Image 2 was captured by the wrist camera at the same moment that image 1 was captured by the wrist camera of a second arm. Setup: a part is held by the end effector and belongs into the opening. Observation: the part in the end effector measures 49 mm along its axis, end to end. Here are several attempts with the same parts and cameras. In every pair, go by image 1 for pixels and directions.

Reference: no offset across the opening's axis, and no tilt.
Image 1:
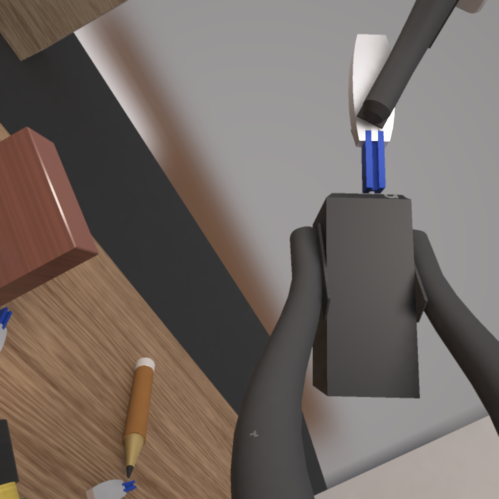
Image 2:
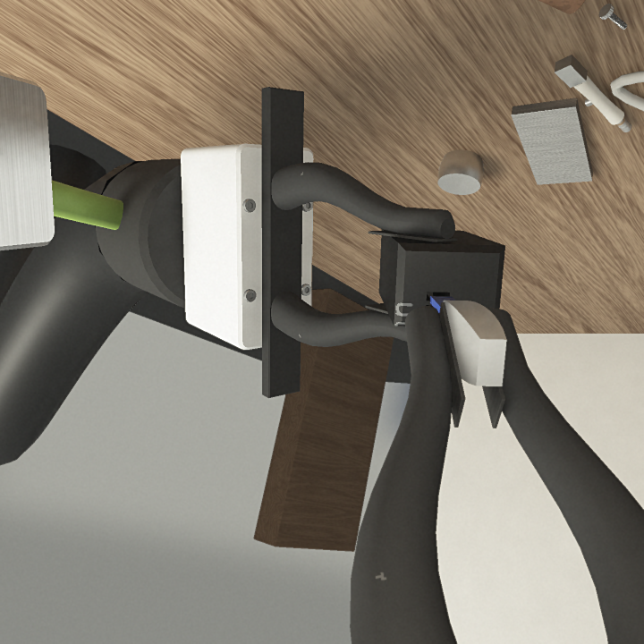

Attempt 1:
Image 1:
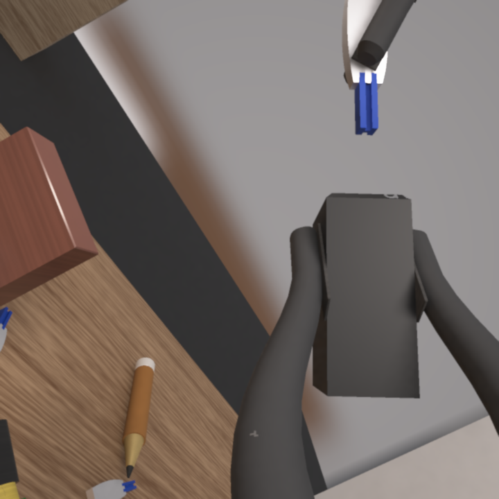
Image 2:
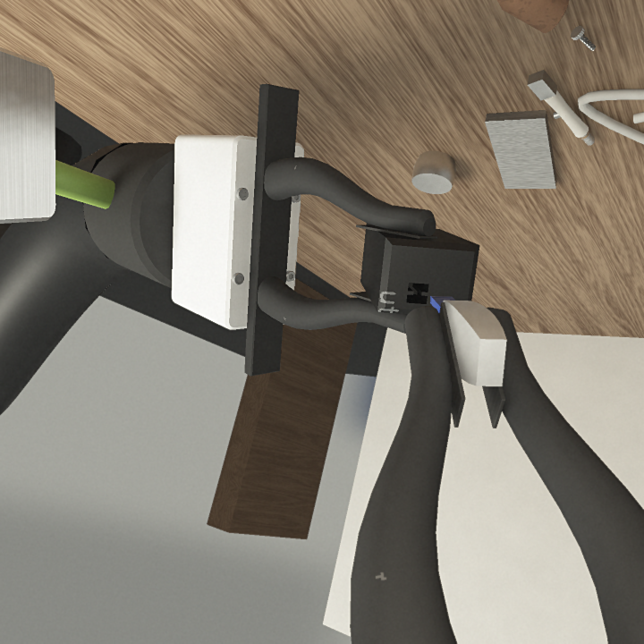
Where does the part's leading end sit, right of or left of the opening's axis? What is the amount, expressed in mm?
left, 1.6 mm
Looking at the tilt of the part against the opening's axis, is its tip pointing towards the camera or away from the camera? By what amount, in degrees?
away, 3.1 deg
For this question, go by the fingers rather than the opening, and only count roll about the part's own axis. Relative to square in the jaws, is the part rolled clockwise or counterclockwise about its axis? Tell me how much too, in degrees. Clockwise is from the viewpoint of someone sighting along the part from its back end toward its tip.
0.0 deg
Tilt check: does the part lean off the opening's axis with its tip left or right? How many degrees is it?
0.0 deg
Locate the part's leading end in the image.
(366, 131)
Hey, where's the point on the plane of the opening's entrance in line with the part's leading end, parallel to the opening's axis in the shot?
(368, 205)

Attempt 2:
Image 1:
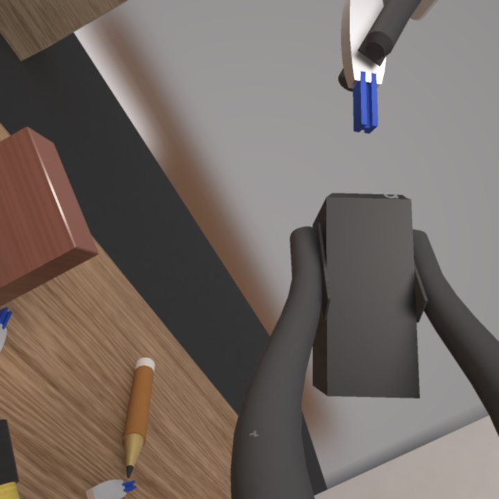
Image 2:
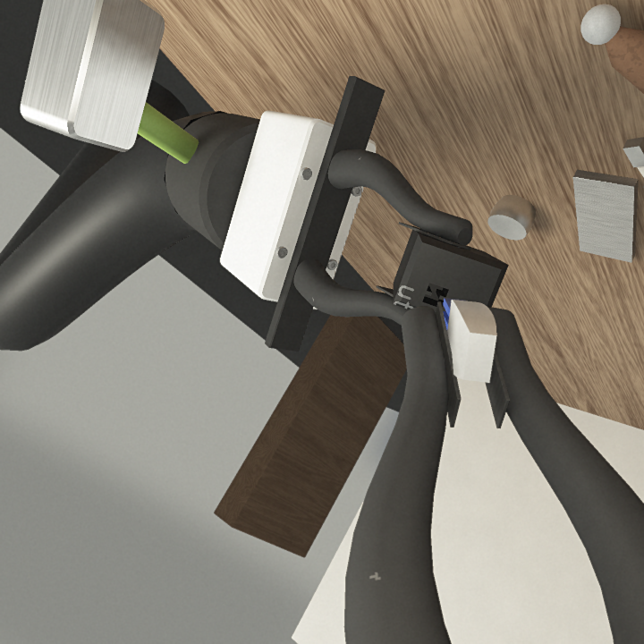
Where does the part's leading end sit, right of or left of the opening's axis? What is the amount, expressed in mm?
left, 1.9 mm
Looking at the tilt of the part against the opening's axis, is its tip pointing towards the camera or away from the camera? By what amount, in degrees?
0.0 deg
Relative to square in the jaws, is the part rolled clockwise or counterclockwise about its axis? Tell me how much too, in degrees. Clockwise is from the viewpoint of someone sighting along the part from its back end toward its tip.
clockwise, 3.8 deg
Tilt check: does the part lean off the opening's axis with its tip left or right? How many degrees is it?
0.0 deg
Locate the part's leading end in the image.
(365, 129)
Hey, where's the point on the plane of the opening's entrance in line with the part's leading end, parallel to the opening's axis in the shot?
(367, 206)
